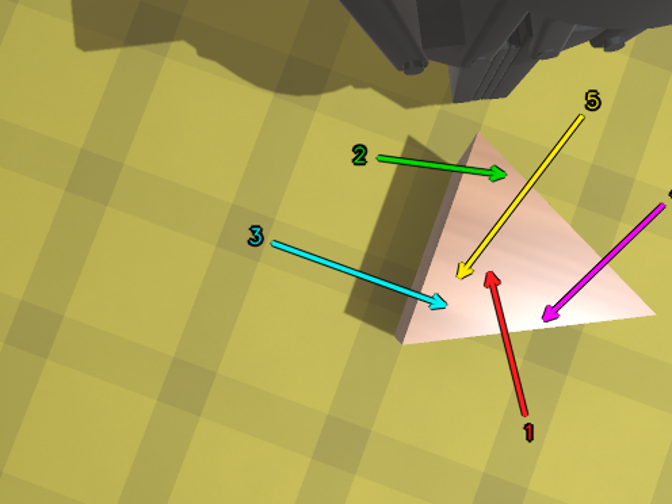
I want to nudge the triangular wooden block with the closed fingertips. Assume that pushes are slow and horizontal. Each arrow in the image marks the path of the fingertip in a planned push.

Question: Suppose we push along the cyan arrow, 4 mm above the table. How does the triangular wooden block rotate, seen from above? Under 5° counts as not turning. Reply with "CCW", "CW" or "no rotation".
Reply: CCW
